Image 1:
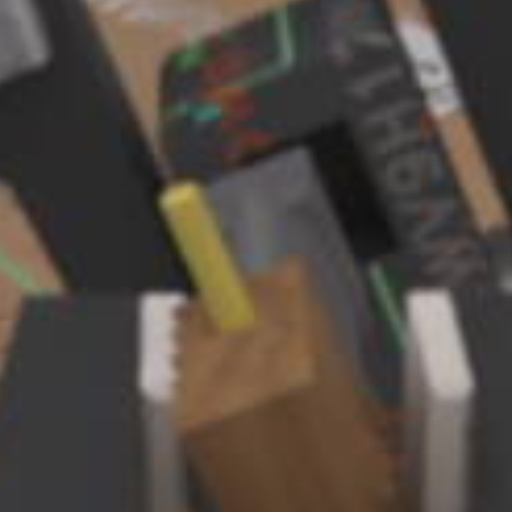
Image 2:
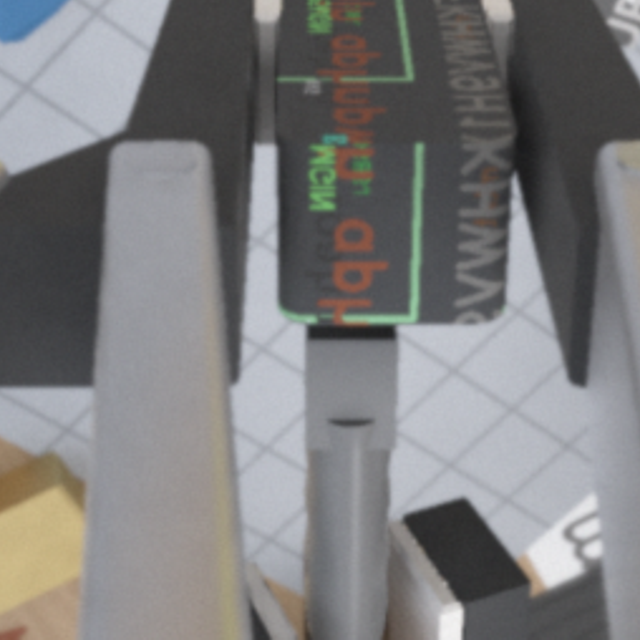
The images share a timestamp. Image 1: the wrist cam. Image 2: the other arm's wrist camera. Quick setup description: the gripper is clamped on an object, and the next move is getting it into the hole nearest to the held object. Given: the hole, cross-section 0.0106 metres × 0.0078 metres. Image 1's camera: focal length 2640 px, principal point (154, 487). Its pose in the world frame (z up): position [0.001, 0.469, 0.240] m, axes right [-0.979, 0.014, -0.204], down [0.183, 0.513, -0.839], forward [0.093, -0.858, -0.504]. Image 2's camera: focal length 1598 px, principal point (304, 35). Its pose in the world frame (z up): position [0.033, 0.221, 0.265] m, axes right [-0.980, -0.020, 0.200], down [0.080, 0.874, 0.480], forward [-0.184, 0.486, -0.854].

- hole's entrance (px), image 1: (320, 207)
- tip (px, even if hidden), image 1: (280, 232)
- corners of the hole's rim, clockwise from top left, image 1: (239, 161), (345, 118), (401, 252), (297, 294)
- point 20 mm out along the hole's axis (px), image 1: (337, 313)
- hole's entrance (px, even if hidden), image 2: (384, 258)
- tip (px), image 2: (350, 305)
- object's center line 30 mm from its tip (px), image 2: (346, 585)
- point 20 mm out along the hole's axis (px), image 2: (380, 454)
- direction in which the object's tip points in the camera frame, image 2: [0.00, -0.92, -0.40]
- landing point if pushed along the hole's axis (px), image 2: (350, 263)
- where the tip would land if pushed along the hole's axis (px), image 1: (278, 212)
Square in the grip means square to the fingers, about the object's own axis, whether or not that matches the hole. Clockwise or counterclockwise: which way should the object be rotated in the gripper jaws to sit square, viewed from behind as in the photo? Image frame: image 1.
Clockwise
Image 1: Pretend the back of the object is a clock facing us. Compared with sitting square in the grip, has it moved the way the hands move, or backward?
It has moved backward, 23°.
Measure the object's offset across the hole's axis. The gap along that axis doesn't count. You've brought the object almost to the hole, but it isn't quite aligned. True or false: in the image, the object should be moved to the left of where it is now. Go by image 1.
False
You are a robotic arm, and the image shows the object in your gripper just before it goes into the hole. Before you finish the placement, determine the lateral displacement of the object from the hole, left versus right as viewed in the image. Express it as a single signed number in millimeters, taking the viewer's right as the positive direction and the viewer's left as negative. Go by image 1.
-3.0 mm
